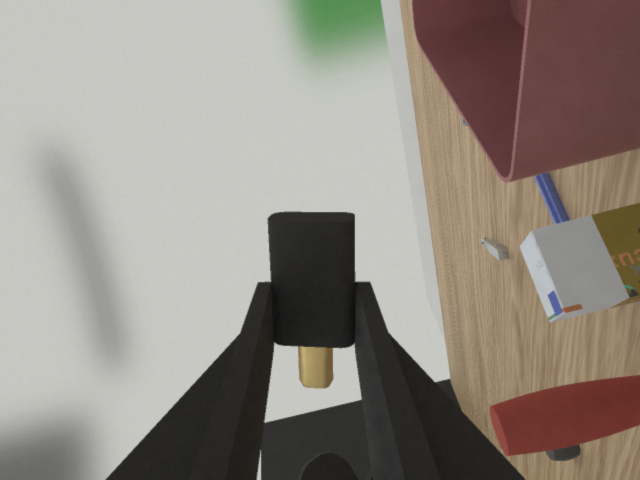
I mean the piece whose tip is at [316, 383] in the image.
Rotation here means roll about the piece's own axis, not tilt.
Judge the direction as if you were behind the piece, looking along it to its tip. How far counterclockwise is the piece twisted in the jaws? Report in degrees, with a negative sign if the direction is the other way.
-8
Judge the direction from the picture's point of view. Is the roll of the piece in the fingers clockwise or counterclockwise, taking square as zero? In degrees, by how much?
Clockwise, 8 degrees
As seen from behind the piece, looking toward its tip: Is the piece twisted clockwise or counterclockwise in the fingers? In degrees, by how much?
Clockwise, 8 degrees
